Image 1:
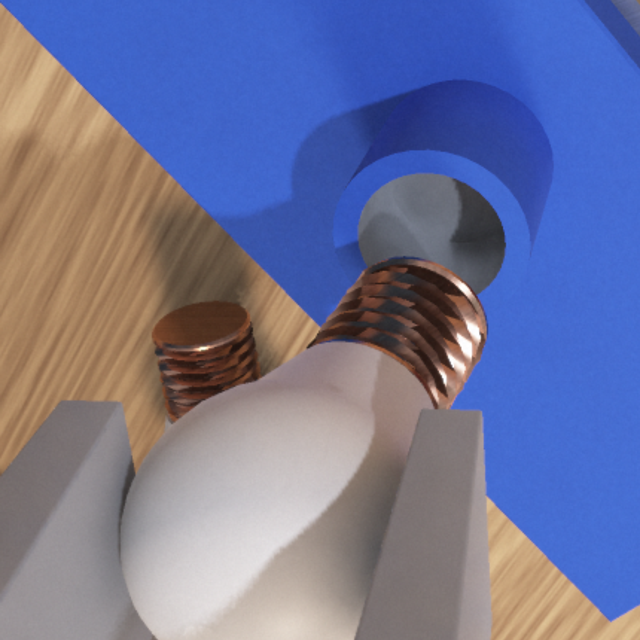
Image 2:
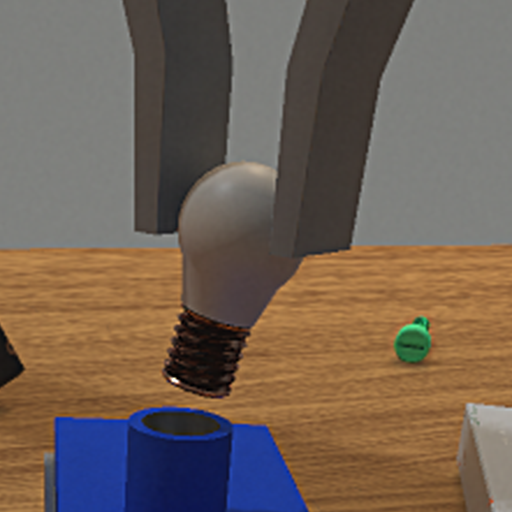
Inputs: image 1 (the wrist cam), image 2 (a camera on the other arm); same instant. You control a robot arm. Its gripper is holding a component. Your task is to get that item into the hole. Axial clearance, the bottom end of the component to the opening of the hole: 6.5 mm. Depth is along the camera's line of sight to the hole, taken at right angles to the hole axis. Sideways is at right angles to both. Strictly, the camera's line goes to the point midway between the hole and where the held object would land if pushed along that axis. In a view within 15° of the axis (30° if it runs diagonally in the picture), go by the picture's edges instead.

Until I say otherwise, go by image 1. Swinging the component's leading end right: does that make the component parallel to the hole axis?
No
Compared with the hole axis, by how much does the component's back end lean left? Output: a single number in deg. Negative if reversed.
+8
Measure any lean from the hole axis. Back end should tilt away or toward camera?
toward
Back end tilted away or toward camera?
away
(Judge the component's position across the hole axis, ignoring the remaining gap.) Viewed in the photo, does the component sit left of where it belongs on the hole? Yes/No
No
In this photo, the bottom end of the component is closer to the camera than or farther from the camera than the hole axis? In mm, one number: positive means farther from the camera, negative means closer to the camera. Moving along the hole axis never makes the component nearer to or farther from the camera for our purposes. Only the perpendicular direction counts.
+4.1
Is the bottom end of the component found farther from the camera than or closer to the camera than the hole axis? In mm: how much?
4.1 mm farther
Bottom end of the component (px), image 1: (422, 313)
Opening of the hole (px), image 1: (431, 240)
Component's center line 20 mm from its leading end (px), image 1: (330, 452)
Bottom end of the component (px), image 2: (195, 384)
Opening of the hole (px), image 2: (180, 423)
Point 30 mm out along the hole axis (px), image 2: (191, 258)
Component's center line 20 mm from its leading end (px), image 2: (228, 280)
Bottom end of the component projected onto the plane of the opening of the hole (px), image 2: (193, 417)
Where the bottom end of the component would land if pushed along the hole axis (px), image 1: (435, 280)
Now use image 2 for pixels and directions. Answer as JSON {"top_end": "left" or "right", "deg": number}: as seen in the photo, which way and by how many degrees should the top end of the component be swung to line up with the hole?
{"top_end": "left", "deg": 13}
